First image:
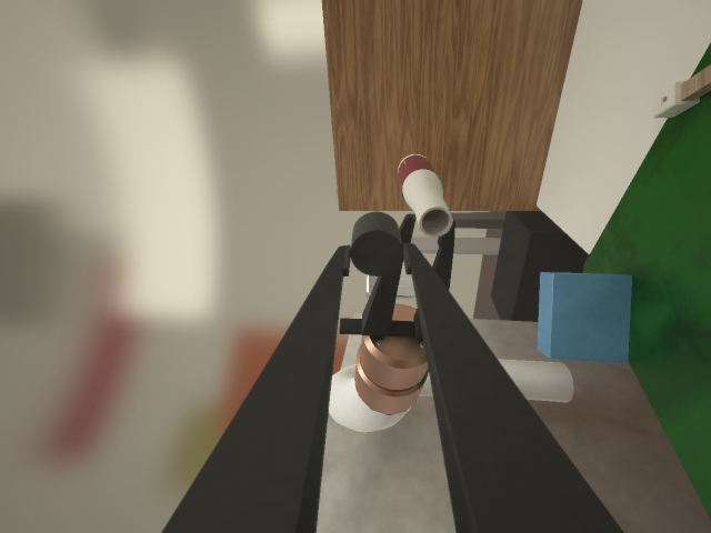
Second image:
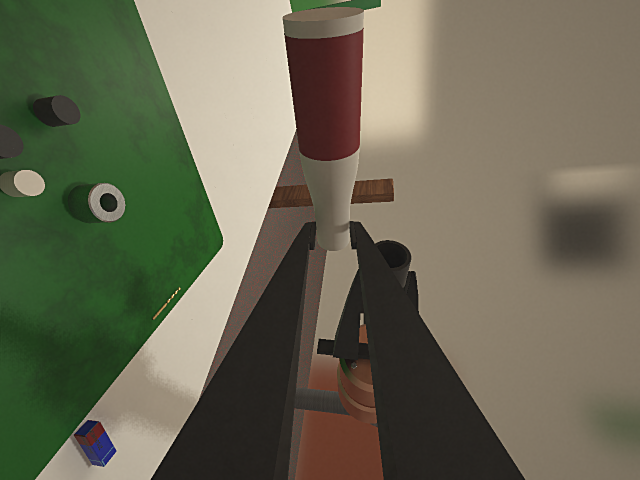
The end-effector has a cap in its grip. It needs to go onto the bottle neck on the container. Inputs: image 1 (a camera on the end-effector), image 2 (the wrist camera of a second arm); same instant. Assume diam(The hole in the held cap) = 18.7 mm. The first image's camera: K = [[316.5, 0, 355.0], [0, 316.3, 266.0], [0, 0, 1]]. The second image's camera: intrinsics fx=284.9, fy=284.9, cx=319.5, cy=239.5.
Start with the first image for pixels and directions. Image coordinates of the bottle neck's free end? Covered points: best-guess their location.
[435, 222]
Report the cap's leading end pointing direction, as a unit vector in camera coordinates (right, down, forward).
[0.04, -0.53, 0.85]
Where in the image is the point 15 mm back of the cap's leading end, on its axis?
[376, 247]
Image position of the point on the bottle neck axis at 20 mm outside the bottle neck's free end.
[443, 240]
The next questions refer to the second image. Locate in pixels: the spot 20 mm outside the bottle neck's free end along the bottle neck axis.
[334, 263]
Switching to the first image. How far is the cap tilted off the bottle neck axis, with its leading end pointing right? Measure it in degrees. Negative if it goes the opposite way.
0
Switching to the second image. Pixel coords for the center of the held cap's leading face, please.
[389, 254]
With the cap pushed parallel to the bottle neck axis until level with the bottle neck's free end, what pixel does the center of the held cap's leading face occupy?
[391, 243]
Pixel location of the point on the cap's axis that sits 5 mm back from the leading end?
[388, 260]
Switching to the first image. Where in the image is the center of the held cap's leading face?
[375, 233]
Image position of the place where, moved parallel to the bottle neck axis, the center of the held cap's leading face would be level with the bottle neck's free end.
[375, 225]
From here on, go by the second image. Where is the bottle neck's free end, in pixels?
[333, 239]
